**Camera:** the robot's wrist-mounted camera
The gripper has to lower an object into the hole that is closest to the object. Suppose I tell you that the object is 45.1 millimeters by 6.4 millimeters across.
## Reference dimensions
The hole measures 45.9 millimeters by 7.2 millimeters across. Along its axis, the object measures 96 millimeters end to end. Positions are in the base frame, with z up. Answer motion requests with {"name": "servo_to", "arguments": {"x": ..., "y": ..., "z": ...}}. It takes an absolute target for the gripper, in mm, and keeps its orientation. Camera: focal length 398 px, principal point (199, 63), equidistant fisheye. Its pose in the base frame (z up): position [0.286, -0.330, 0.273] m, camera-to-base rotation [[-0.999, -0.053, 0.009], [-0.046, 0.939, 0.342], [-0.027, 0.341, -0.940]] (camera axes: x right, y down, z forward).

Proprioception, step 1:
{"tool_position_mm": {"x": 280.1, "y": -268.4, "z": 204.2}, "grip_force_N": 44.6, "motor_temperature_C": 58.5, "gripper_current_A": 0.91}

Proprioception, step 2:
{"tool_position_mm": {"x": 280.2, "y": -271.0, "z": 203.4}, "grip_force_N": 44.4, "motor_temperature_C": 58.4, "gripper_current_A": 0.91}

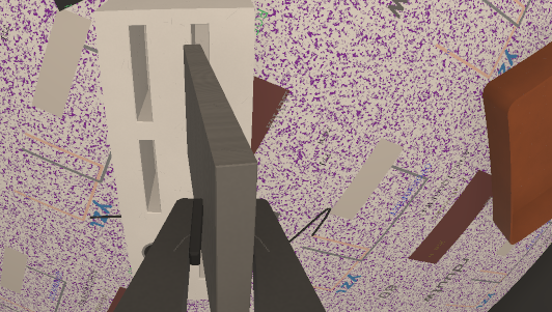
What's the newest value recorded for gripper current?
0.91 A
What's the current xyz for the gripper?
{"x": 280.2, "y": -271.0, "z": 203.4}
